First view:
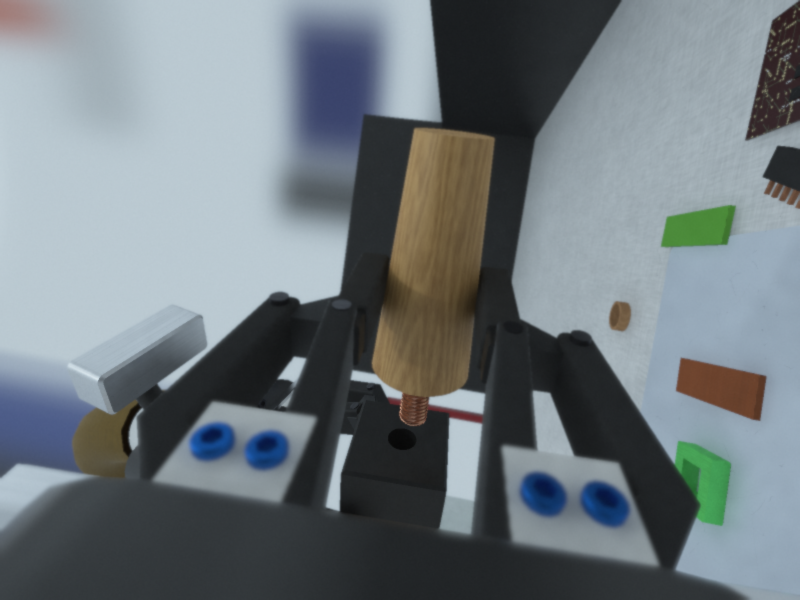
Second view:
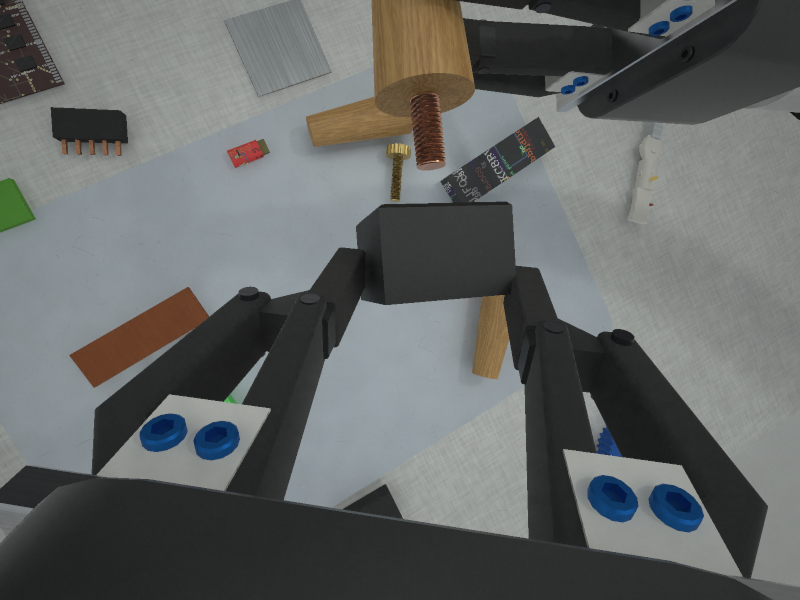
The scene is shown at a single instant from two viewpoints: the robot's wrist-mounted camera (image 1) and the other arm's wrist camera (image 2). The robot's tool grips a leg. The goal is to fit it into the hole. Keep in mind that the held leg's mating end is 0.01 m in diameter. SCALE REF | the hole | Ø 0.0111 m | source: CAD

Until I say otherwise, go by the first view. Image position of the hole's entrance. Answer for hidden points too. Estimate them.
(402, 438)
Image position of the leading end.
(412, 416)
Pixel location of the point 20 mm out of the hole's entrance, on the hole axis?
(406, 398)
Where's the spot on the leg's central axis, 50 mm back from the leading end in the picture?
(431, 291)
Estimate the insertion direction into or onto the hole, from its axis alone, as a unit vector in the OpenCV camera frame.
[-0.09, 0.89, 0.45]
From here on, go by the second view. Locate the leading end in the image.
(431, 166)
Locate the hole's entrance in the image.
(425, 213)
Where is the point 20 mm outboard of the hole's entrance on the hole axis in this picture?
(421, 149)
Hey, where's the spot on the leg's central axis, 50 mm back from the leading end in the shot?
(415, 10)
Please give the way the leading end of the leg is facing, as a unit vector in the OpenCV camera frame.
[0.10, 0.99, 0.04]
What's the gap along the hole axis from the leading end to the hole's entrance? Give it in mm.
15 mm
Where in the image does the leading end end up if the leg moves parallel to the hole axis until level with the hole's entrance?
(434, 214)
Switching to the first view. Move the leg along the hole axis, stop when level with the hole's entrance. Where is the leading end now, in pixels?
(408, 448)
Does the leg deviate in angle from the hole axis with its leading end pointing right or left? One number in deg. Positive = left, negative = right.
1
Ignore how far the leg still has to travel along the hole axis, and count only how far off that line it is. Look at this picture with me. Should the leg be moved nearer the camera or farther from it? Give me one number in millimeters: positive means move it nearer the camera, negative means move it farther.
-4 mm
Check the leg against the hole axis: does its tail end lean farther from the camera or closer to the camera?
Farther
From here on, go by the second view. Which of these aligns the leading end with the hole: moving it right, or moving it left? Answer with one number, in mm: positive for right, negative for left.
-3
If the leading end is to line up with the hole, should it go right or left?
Left
